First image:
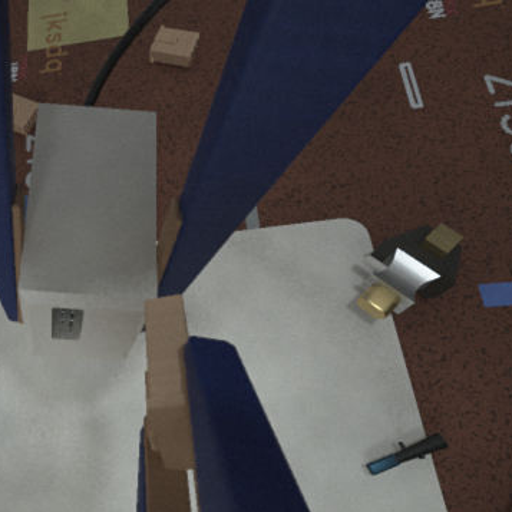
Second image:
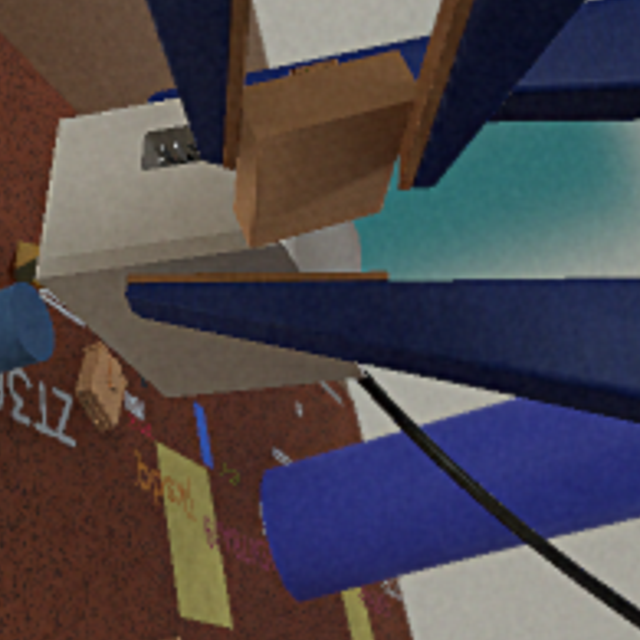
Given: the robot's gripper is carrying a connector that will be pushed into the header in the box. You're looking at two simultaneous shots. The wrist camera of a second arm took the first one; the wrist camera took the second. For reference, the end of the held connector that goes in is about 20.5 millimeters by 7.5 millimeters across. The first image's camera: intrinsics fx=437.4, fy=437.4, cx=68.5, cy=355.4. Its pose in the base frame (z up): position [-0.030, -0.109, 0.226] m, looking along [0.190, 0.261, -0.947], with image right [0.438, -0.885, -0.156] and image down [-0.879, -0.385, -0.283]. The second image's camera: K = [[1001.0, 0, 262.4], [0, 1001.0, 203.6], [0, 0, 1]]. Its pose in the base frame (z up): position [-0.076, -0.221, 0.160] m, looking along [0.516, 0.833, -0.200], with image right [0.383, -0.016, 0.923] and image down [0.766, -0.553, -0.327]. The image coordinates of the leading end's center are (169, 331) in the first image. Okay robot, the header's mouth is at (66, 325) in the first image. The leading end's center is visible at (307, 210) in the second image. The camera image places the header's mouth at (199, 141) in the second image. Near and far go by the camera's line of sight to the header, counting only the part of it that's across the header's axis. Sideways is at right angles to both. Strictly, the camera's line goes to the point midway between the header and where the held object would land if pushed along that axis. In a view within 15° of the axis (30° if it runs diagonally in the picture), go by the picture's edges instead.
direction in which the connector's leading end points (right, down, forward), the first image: [0.08, -0.76, 0.64]
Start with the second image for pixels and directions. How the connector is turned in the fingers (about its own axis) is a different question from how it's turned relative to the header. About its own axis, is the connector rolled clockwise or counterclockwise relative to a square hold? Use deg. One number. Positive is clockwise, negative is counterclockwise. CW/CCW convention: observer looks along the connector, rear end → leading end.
-26
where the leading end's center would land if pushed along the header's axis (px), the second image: (322, 237)
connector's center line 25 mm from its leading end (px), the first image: (179, 435)
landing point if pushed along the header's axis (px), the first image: (169, 295)
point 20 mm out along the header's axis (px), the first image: (61, 399)
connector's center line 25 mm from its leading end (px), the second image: (328, 99)
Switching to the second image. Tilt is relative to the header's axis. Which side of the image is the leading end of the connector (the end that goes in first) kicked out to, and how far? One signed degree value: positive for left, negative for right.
20°
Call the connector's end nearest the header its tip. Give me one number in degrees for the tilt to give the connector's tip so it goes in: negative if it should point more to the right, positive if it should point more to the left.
-20°
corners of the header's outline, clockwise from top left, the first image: (51, 307), (84, 309), (79, 340), (51, 338)
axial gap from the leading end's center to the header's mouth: 8.5 mm
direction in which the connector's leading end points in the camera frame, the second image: [-0.06, 0.55, 0.83]
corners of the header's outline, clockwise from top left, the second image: (144, 132), (260, 112), (259, 151), (140, 171)
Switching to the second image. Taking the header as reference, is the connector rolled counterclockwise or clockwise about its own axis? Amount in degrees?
counterclockwise, 21 degrees
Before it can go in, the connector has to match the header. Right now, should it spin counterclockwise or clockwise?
clockwise
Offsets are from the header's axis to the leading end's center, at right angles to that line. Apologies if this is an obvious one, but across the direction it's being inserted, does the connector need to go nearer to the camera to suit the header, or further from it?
further
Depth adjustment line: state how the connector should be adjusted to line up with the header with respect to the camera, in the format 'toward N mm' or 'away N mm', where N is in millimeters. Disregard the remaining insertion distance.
away 28.8 mm
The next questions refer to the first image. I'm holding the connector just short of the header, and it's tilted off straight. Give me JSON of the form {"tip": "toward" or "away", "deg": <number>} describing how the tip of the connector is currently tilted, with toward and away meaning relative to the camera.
{"tip": "away", "deg": 21}
